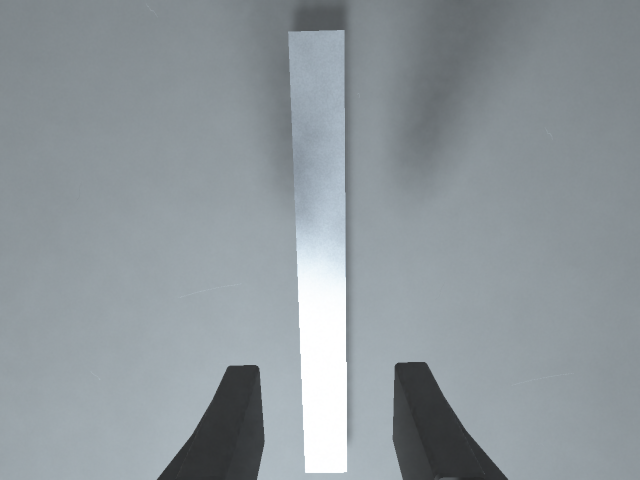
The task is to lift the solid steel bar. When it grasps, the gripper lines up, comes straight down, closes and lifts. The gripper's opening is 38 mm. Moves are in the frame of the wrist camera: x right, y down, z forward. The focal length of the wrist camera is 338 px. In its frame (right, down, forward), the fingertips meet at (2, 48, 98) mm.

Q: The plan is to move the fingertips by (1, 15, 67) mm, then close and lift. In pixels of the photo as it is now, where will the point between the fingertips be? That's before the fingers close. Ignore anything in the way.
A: (326, 368)

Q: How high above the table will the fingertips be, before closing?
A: 7 mm

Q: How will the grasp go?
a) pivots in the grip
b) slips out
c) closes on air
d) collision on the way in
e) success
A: e
